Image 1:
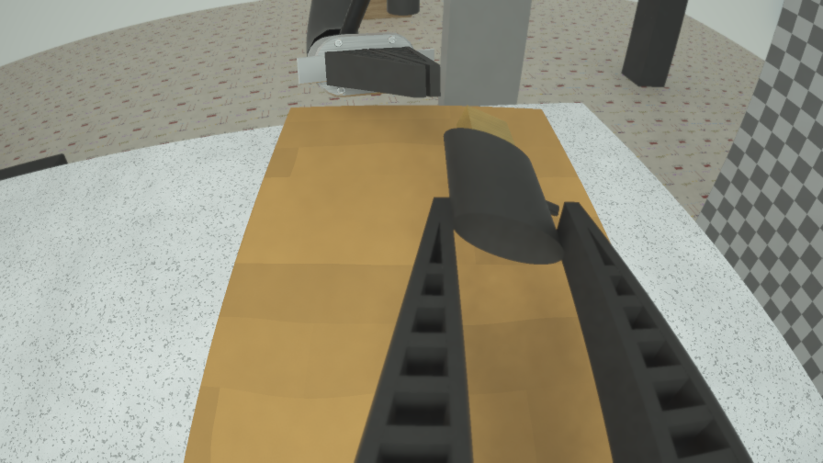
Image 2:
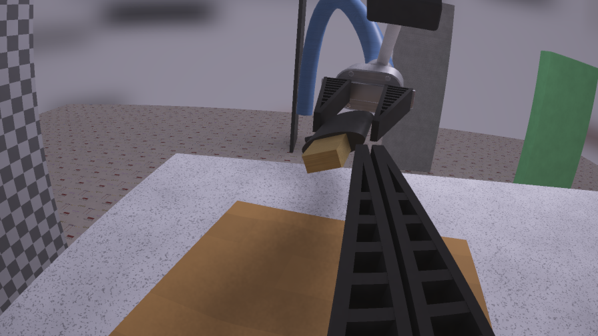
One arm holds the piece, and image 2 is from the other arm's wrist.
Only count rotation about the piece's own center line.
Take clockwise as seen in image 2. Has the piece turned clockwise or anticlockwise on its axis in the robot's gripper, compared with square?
anticlockwise
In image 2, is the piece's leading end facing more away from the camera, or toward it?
toward
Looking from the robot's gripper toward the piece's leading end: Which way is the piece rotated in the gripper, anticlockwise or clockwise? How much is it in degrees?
21° clockwise
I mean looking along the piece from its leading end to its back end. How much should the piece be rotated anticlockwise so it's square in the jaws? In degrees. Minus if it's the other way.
-21
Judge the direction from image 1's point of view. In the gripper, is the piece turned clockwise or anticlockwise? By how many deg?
21° clockwise
